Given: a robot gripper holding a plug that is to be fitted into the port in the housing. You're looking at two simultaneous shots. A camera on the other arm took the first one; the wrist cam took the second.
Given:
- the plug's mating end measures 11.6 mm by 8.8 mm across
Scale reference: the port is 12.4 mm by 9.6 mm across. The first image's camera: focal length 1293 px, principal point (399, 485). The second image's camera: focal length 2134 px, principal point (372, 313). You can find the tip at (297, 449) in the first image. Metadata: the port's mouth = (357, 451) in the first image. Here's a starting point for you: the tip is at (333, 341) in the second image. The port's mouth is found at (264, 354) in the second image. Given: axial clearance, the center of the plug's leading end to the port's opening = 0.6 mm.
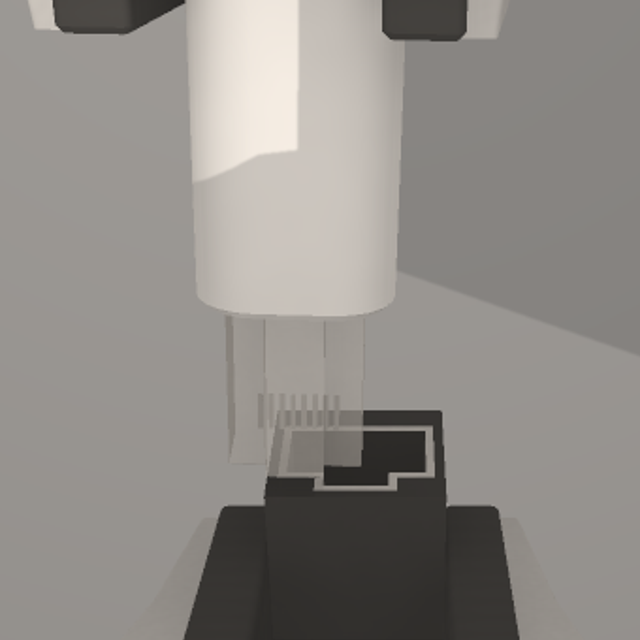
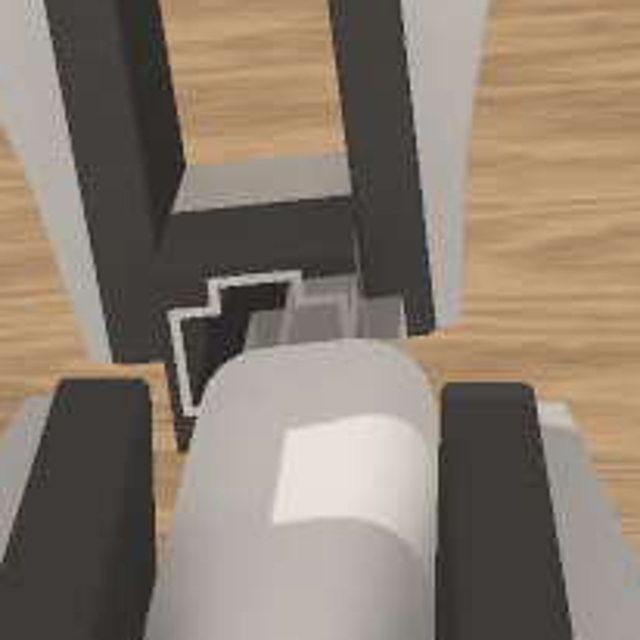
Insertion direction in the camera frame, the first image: [0.00, 0.84, 0.54]
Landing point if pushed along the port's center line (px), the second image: (333, 339)
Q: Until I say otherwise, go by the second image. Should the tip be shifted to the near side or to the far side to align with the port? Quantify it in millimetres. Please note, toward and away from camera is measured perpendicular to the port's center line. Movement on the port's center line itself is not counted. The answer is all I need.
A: 2.0 mm to the far side
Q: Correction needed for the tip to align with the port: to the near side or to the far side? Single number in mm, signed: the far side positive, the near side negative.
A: +2.0
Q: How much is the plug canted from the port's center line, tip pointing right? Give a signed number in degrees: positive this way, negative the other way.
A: +1
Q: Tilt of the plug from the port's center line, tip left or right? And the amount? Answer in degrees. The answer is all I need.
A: 1 deg right
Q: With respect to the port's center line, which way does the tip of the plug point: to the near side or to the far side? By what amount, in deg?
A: 4 deg to the near side
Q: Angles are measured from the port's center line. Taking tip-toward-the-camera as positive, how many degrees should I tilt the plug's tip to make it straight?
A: -4 degrees
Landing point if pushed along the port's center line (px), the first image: (297, 455)
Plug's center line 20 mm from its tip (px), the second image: (316, 462)
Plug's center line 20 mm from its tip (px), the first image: (297, 234)
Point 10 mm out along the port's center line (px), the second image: (257, 403)
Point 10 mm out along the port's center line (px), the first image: (355, 352)
